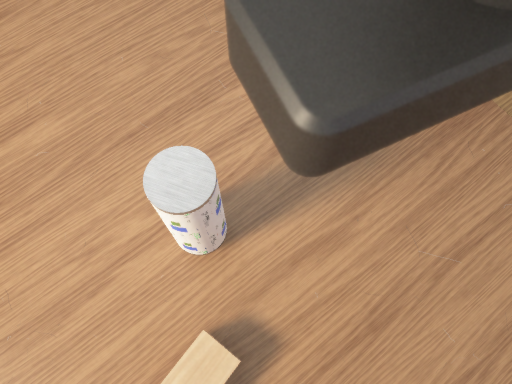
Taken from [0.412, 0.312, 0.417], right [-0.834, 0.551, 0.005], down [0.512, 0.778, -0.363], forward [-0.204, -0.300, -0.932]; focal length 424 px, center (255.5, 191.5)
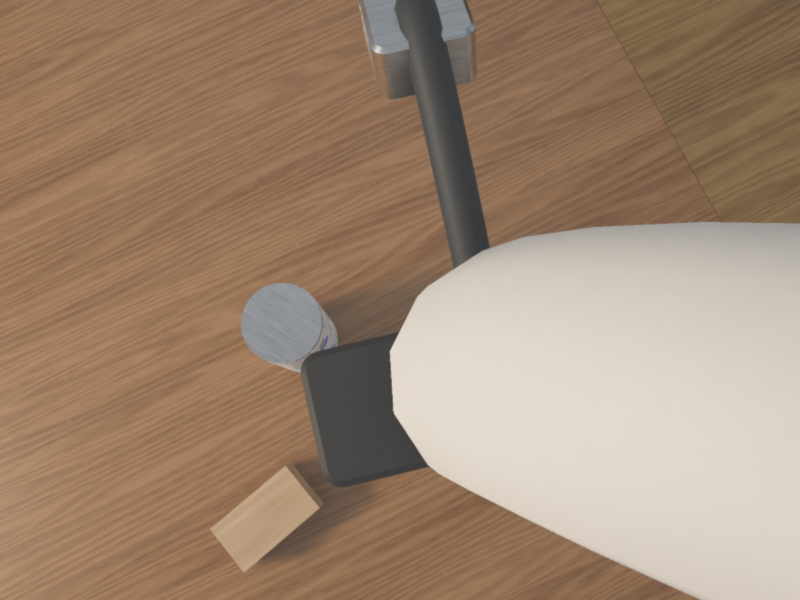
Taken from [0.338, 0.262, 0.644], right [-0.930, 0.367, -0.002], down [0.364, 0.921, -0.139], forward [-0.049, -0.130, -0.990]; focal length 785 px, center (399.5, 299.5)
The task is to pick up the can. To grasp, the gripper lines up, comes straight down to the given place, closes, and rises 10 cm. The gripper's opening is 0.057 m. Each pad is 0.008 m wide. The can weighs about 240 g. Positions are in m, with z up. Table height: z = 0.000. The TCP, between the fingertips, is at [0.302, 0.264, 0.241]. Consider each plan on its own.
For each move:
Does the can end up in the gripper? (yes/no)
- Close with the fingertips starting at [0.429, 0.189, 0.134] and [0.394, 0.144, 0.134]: no
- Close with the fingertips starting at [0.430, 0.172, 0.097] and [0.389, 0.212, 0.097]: no
